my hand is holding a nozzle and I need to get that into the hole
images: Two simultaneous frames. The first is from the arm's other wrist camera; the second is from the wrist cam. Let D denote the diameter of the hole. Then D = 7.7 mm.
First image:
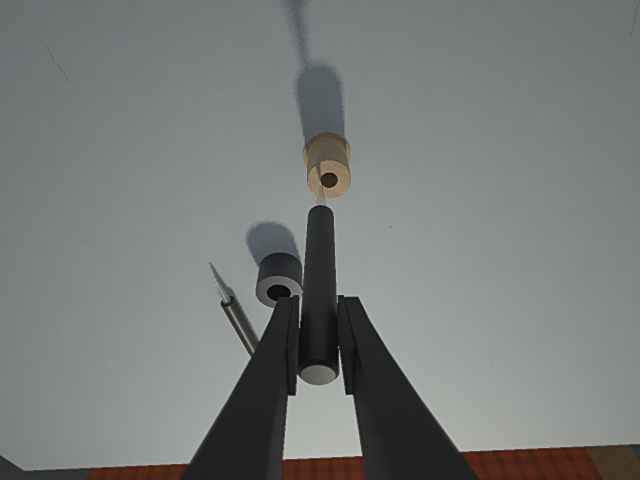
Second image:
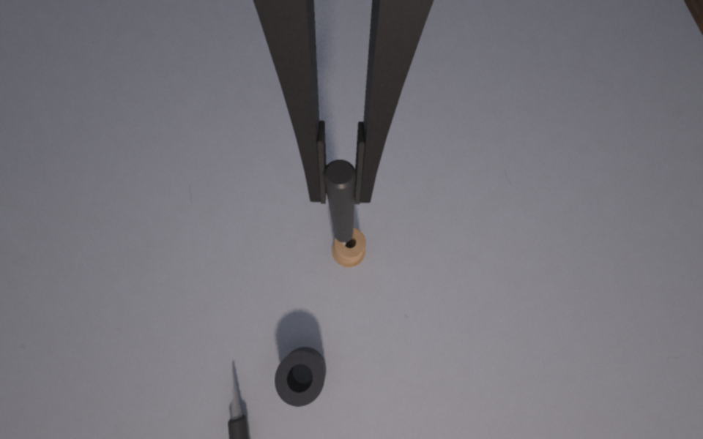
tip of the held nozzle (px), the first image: [321, 185]
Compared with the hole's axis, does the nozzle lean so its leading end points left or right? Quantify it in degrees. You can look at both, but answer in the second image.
right, 1.9°
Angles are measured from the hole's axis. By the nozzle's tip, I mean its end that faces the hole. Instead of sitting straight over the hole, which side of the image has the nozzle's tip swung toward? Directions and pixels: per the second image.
Right
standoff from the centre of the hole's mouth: 1.8 mm
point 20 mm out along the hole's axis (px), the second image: [351, 234]
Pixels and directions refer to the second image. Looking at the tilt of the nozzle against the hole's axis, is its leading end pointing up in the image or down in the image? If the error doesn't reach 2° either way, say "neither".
neither
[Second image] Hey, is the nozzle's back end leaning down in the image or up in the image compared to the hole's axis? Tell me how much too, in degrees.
up, 1.2°
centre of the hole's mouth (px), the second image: [350, 242]
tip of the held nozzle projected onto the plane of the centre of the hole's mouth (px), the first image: [321, 183]
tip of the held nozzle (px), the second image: [344, 244]
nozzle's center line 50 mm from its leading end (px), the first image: [320, 256]
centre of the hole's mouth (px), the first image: [329, 180]
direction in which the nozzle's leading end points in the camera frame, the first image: [0.02, -0.61, 0.79]
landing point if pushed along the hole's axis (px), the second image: [344, 245]
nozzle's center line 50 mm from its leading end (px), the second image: [342, 218]
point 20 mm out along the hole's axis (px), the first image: [331, 203]
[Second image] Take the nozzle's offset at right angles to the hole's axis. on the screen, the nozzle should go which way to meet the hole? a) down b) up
b
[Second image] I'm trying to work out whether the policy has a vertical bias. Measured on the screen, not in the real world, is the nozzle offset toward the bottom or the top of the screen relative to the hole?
Bottom
